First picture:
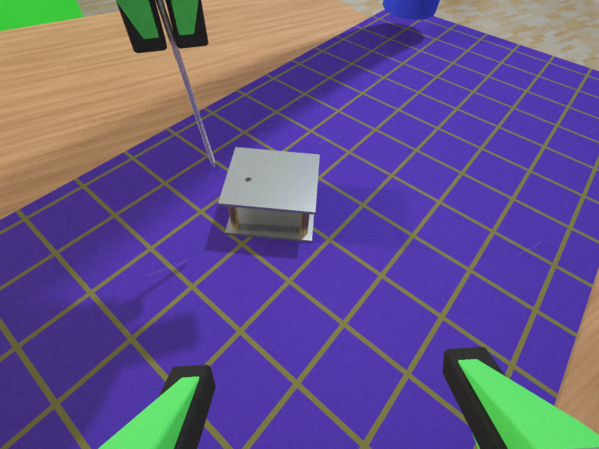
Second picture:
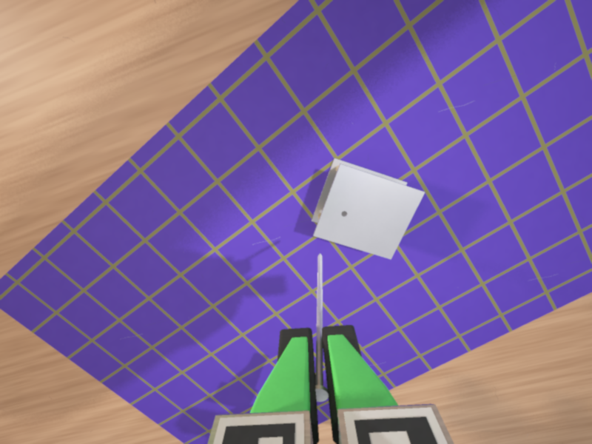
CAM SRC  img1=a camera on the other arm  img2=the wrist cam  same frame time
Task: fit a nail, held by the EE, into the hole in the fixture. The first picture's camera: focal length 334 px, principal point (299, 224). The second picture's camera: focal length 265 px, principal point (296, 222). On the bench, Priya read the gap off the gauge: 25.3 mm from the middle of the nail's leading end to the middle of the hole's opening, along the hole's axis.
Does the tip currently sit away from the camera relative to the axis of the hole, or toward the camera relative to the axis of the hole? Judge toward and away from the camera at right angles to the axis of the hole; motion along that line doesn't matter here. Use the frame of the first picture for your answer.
Toward
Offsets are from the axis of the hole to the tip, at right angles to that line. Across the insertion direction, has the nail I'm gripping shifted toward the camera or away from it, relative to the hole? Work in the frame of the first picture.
It has shifted toward the camera.
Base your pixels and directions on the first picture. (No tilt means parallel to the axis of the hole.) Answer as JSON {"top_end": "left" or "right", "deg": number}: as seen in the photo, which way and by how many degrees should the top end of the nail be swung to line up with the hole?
{"top_end": "right", "deg": 4.3}
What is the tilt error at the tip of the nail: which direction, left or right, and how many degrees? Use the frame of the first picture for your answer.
Right, 4.3°
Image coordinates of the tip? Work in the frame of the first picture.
(214, 167)
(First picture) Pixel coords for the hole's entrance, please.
(248, 179)
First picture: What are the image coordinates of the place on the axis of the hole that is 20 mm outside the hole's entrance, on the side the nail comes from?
(245, 152)
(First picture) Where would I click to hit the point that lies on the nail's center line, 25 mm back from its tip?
(200, 124)
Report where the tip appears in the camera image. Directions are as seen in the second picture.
(320, 253)
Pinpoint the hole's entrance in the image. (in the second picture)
(344, 213)
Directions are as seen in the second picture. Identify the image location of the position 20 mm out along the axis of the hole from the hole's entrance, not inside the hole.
(350, 225)
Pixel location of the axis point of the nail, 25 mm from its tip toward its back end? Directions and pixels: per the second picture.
(319, 279)
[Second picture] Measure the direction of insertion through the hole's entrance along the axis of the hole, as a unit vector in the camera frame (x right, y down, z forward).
[0.01, -0.35, 0.94]
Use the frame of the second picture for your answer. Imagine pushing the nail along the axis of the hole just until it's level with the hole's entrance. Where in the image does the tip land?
(317, 234)
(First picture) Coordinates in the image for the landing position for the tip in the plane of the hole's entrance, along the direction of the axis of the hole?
(222, 201)
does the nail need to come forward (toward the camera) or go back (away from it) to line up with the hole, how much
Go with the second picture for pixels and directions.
forward, 8.1 mm
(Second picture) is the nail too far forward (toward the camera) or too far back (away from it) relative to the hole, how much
too far back, 8.1 mm
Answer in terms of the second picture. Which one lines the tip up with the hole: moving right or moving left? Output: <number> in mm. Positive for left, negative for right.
-19.5
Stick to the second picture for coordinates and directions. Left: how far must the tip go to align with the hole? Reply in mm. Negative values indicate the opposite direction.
-19.5
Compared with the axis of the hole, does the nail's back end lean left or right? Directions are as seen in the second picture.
Left
